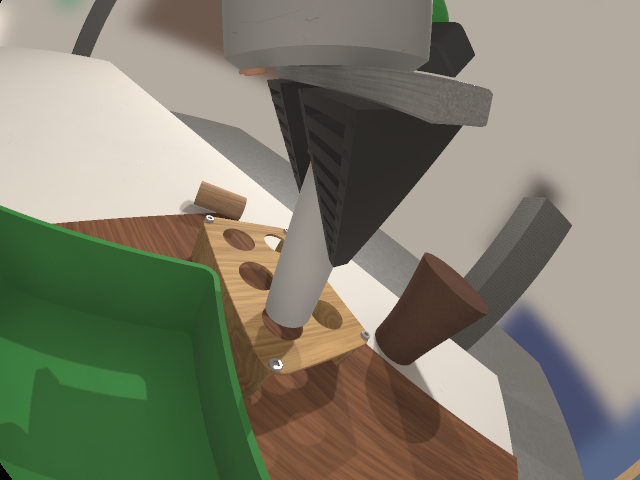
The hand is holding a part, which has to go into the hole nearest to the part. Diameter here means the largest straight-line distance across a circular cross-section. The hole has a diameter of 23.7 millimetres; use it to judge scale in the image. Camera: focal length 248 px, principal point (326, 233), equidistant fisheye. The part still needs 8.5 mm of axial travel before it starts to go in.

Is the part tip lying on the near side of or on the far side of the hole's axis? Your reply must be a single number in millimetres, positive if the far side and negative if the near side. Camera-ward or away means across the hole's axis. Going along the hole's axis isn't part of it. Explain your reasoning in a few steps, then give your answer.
Tip at (287, 311), hole at (283, 321)
Gap along the axis ≈ 8.5 mm
Pushed straight in, it lands at (280, 321)
Its miss has a component of 1.3 px to the near side
Scale that way ≈ 1.29 px/mm
Offset = 1.3 / 1.29 = 1.0 mm
Final answer: -1.0
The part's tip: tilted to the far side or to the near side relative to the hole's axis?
far side
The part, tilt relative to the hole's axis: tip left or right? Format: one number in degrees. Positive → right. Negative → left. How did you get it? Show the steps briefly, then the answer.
Tip at (287, 311)
50 mm back along its center line: (320, 223)
If it were straight, that would be at (343, 231)
The difference has a component of 23.0 px left
At about 2.51 px/mm, that's 23.0 / 2.51 = 9.2 mm
Its rear end leans asin(9.2 / 50) = 11° that way, so its tip points right
Final answer: 11
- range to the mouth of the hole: 13.2 cm
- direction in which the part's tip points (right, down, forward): [-0.34, 0.85, 0.41]
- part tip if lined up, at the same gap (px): (290, 311)
